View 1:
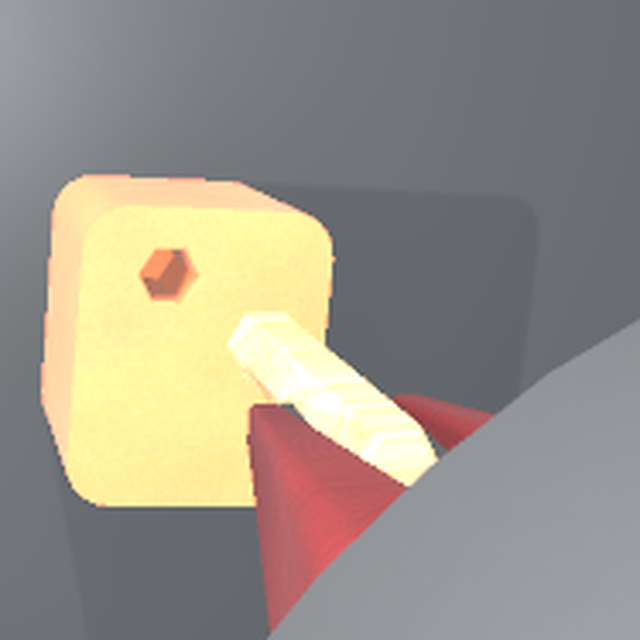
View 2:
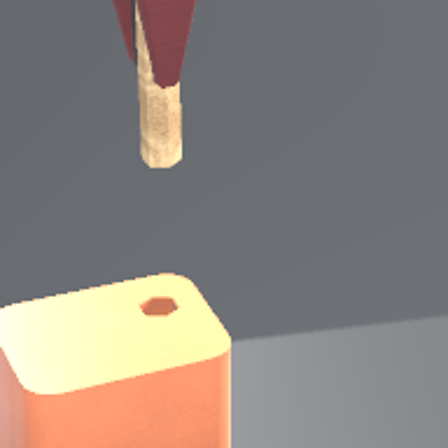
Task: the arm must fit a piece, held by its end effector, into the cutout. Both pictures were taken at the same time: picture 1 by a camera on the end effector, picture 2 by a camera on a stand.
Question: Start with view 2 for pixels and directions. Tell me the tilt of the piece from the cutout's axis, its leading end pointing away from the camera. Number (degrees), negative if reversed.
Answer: 3

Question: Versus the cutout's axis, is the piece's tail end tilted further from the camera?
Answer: No

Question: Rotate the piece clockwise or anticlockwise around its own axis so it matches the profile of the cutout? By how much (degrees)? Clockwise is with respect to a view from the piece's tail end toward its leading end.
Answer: Clockwise, 4°

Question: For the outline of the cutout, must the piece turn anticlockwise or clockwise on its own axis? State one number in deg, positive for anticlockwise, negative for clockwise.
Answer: -4

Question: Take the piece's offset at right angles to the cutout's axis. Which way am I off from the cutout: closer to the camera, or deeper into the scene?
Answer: Closer to the camera.

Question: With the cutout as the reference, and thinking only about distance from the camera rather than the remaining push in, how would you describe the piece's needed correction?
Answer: Further from the camera
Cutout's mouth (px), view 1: (170, 276)
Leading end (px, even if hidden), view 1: (260, 341)
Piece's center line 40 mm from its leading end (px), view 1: (385, 460)
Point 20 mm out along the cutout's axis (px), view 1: (198, 303)
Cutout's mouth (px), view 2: (158, 306)
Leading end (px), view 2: (162, 160)
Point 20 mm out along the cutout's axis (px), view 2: (158, 235)
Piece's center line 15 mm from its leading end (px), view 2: (159, 105)
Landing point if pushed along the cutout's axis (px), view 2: (163, 312)
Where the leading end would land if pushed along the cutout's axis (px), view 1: (188, 276)
